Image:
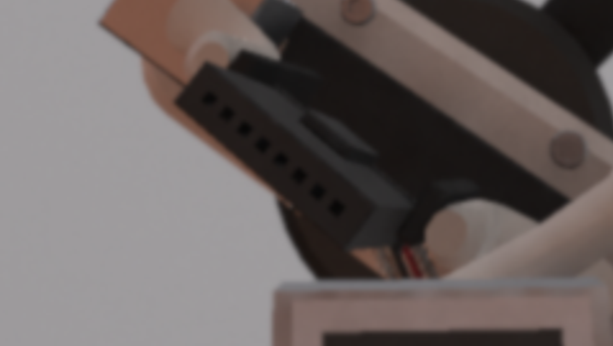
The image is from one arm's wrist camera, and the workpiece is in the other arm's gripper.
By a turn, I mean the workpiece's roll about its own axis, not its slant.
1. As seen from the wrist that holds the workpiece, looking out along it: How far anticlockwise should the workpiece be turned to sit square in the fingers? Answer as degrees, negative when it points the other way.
-4.0
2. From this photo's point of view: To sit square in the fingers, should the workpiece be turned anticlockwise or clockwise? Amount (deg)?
4.0° anticlockwise
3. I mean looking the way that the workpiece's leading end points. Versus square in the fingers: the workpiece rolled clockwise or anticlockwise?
Anticlockwise
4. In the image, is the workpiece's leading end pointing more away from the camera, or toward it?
Toward
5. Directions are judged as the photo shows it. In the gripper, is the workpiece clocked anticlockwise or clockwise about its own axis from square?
Clockwise
